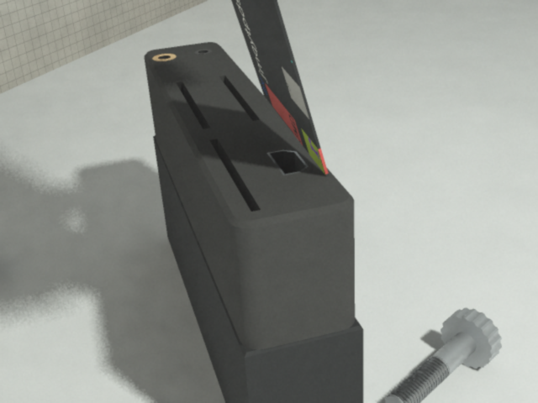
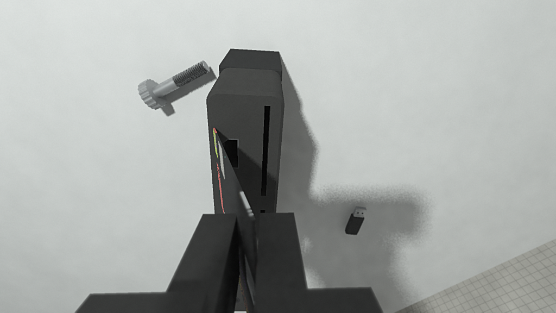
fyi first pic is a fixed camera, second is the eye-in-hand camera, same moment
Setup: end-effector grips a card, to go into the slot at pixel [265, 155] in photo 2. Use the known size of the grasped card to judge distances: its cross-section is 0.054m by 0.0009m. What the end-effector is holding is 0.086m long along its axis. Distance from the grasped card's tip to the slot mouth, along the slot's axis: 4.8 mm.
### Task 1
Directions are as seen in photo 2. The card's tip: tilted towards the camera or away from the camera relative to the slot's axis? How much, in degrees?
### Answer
away, 13°
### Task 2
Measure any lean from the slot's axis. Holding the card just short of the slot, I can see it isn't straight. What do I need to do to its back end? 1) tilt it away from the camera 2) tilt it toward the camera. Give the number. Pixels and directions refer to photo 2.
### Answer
1
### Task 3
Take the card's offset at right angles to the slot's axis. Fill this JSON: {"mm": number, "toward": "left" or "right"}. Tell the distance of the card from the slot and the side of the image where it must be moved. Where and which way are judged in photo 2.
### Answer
{"mm": 23.0, "toward": "right"}
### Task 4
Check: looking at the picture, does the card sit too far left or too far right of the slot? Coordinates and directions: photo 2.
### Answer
Too far left
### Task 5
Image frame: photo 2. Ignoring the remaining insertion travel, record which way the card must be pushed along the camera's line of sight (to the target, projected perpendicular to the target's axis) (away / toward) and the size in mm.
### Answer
Toward, 14.3 mm
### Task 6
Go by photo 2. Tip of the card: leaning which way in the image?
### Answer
Left
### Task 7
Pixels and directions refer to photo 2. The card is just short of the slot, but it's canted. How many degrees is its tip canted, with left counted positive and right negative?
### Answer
+14°
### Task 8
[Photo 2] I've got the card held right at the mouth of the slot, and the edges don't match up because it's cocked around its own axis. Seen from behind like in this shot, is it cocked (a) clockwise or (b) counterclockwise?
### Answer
b
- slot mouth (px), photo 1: (232, 171)
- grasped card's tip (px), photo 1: (294, 132)
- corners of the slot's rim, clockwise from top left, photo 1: (209, 140), (217, 138), (260, 209), (251, 211)
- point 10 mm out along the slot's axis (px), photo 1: (229, 142)
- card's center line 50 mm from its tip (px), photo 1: (252, 3)
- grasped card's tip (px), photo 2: (218, 175)
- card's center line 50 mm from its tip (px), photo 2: (235, 228)
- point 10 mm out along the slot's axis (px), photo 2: (265, 165)
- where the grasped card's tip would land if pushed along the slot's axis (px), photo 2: (220, 170)
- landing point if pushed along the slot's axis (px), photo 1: (294, 145)
